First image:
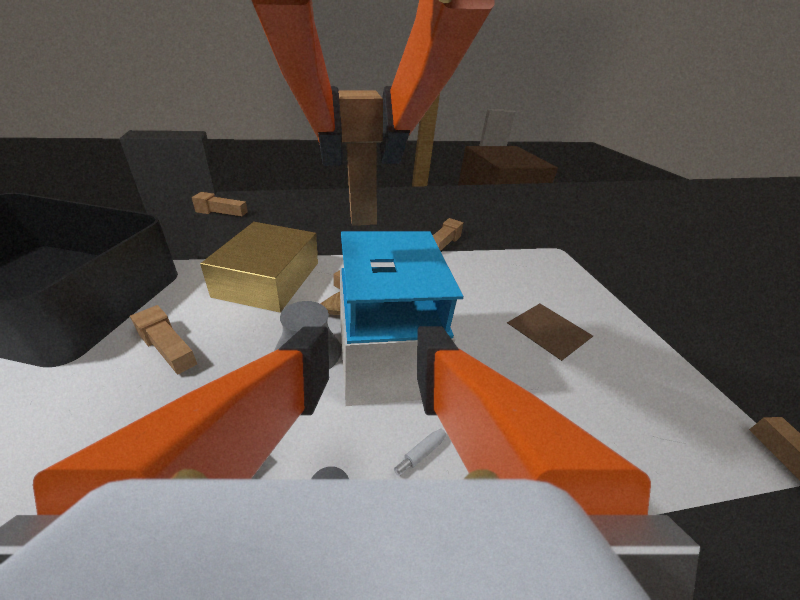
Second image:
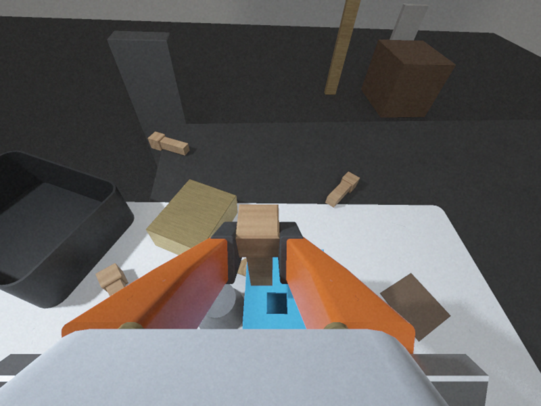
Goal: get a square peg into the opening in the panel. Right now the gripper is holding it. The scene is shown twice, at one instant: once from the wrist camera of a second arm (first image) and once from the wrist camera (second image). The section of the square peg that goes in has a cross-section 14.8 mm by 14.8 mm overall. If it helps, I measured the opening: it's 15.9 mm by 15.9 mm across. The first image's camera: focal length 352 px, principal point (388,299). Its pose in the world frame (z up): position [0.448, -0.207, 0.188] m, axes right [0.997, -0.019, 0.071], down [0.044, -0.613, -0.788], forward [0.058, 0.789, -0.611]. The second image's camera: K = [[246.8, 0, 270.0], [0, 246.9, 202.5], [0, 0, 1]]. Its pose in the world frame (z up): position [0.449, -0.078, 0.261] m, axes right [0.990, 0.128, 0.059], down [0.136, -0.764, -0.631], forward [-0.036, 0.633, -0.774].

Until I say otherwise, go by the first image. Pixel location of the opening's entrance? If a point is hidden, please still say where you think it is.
(383,265)
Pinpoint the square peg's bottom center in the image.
(363,219)
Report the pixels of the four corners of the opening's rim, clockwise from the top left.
(369,259), (393,258), (397,272), (372,272)
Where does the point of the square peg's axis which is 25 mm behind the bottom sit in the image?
(362,178)
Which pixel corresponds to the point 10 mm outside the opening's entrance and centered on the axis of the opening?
(384,252)
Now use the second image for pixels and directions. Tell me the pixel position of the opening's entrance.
(277,302)
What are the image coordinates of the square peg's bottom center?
(261,275)
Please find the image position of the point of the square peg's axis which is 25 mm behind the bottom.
(260,258)
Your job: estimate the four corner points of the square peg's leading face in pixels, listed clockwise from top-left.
(251,265), (272,265), (272,285), (250,285)
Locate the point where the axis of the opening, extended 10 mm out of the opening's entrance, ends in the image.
(278,298)
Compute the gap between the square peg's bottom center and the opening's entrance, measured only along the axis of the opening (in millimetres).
27 mm
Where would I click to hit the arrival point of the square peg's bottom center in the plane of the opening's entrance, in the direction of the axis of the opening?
(260,289)
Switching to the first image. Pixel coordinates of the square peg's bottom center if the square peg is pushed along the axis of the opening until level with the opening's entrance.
(362,257)
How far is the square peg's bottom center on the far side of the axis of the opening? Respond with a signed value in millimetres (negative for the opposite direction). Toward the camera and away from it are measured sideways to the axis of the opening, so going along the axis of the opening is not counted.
8
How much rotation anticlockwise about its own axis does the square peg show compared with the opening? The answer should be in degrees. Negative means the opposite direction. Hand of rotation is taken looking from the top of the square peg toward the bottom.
0
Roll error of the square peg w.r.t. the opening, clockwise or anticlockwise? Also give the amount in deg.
0°
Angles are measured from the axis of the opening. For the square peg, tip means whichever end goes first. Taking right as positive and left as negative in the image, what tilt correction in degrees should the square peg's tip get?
-3°
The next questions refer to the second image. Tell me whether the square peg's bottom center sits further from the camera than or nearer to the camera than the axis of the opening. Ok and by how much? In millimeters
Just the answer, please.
Further, 8 mm
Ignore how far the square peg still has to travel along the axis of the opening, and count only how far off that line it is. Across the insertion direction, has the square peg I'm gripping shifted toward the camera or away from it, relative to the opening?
It has shifted away from the camera.
